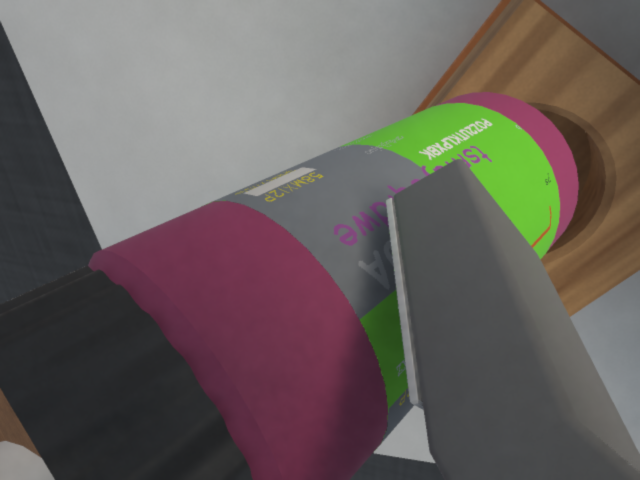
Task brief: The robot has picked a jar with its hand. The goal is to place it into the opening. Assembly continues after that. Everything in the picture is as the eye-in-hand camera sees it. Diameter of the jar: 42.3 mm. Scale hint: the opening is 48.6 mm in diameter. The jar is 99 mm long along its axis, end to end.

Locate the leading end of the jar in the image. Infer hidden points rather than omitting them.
(485,180)

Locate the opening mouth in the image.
(511,194)

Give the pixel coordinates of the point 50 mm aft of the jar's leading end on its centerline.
(354,274)

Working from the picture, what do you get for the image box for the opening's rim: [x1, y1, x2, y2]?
[426, 110, 607, 263]

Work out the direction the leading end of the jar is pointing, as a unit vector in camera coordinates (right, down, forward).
[0.68, -0.41, 0.61]

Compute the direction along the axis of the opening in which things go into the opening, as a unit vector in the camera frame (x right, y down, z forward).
[0.26, -0.50, 0.83]

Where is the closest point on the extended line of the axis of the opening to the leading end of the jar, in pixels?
(519,228)

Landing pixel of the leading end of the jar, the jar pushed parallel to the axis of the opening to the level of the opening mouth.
(481,151)

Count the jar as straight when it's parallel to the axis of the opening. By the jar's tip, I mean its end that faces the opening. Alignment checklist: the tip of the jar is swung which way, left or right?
right

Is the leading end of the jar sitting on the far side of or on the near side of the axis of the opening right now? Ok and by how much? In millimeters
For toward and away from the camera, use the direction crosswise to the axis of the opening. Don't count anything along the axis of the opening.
Near side, 14.8 mm

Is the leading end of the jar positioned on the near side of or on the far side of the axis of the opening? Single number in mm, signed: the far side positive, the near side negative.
-14.8
